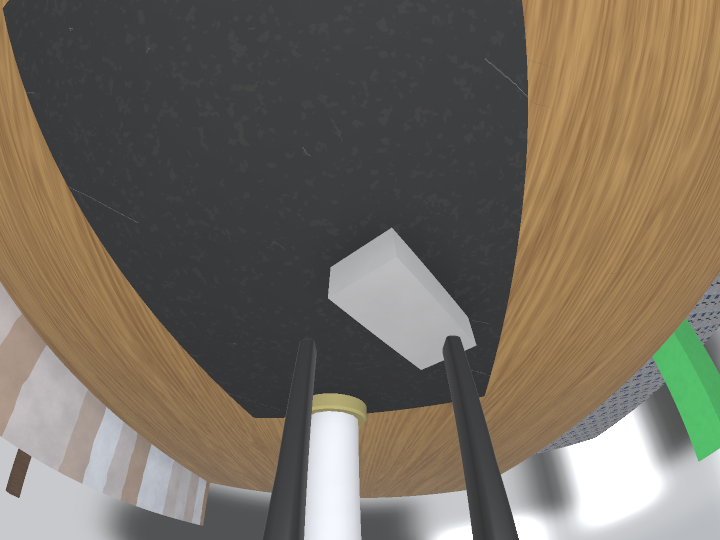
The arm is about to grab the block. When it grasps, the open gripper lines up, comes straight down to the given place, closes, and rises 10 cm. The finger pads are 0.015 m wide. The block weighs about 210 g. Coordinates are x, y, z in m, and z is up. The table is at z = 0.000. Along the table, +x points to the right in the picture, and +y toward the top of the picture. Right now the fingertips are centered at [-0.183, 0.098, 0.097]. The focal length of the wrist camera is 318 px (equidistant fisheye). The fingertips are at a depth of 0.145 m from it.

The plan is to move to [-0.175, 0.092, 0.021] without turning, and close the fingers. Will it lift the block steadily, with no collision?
No

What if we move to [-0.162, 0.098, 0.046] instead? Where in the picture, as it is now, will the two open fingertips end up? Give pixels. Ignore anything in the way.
[358, 273] and [460, 272]

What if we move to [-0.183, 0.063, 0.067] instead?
[325, 338] and [424, 337]

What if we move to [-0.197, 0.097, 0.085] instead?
[289, 327] and [412, 326]

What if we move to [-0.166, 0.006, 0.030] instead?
[354, 344] and [427, 342]
